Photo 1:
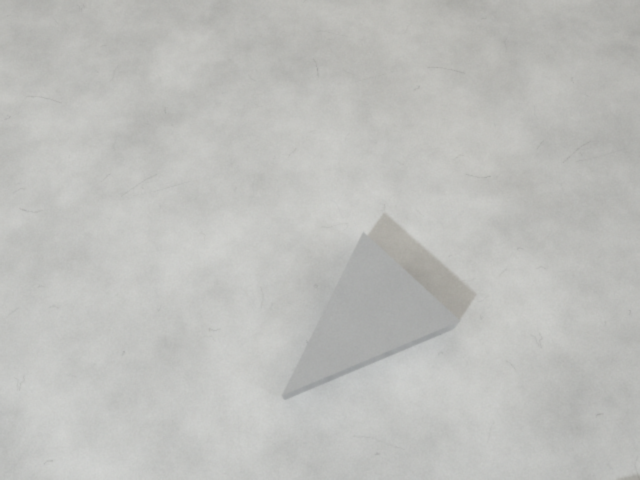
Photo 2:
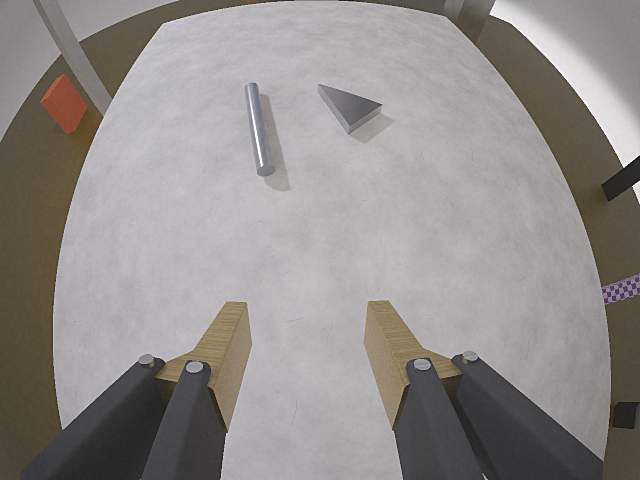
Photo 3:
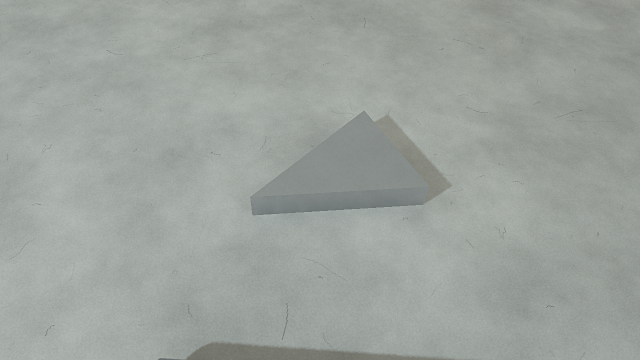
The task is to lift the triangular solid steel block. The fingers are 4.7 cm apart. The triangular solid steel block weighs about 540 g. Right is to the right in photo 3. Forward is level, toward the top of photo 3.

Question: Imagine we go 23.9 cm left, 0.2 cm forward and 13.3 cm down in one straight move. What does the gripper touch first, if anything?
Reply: Nothing
